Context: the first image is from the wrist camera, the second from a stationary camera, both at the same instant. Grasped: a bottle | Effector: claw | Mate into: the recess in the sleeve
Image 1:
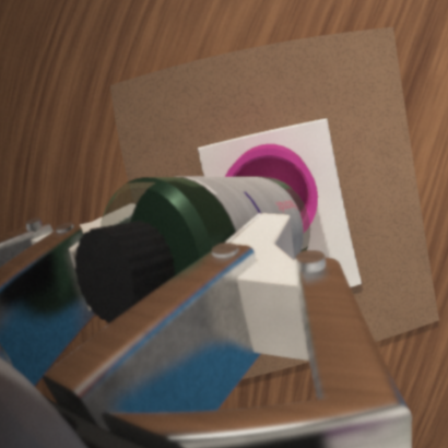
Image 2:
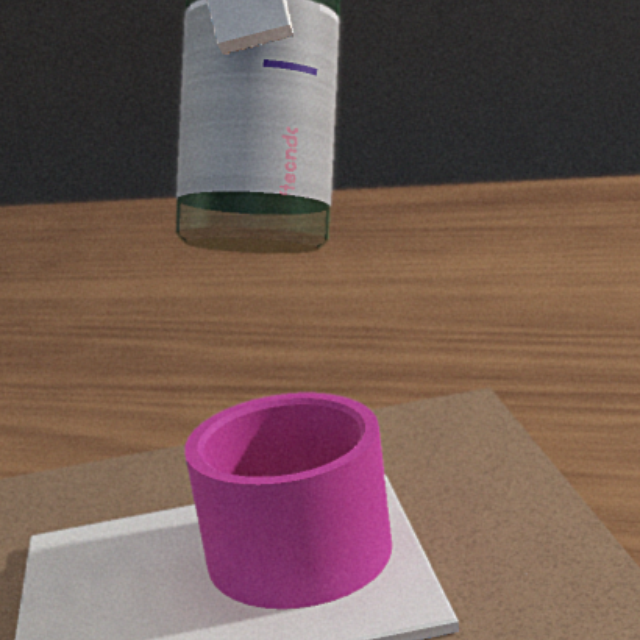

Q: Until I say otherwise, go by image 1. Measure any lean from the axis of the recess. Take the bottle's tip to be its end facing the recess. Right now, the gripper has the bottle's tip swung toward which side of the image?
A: Right
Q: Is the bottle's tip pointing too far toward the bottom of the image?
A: Yes
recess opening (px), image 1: (268, 199)
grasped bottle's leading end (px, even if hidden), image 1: (266, 227)
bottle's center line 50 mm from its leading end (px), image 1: (178, 253)
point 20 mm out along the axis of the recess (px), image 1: (268, 209)
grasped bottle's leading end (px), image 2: (251, 246)
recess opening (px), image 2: (281, 434)
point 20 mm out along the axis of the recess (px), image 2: (268, 356)
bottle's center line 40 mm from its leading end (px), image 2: (260, 63)
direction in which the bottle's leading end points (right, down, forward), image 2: [-0.05, 1.00, 0.00]
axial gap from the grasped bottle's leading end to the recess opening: 46 mm
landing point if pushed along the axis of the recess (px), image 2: (280, 434)
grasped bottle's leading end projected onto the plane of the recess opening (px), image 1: (268, 199)
